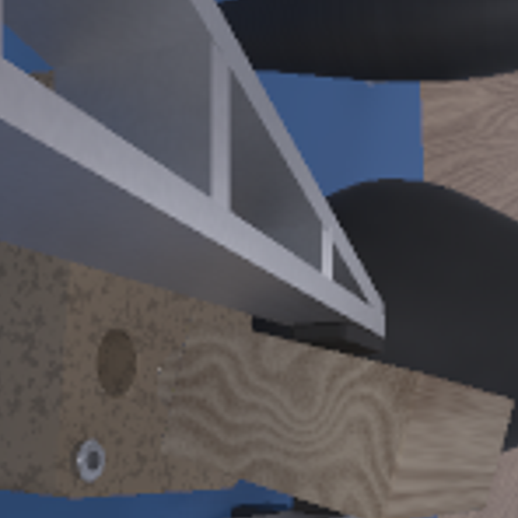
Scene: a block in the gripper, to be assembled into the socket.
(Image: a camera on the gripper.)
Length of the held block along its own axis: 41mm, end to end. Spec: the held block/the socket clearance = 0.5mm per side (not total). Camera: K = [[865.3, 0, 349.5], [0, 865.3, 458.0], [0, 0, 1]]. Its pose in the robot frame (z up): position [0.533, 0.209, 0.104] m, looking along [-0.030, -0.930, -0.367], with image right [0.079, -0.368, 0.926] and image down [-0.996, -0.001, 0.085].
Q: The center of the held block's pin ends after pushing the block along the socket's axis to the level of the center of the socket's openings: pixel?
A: x=152, y=380
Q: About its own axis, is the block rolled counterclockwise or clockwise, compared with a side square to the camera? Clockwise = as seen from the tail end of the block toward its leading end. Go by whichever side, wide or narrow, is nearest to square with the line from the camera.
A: Counterclockwise
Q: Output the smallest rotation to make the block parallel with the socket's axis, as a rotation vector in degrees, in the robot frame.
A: [3, 10, 0]
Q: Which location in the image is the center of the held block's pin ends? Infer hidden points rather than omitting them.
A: x=212, y=383
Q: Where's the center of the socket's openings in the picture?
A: x=156, y=369
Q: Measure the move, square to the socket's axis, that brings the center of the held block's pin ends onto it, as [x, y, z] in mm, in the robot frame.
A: [1.8, -1.1, 0.0]
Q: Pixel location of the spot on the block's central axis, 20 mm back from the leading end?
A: x=323, y=415
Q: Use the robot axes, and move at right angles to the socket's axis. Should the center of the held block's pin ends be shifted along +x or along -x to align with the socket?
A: +x
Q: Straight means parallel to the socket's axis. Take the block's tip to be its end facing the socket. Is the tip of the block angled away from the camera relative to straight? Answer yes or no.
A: yes
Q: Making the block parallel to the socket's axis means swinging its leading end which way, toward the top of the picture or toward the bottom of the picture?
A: Down
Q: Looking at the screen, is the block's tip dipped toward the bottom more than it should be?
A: No
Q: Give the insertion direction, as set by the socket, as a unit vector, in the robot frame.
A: [0.00, 0.00, -1.00]
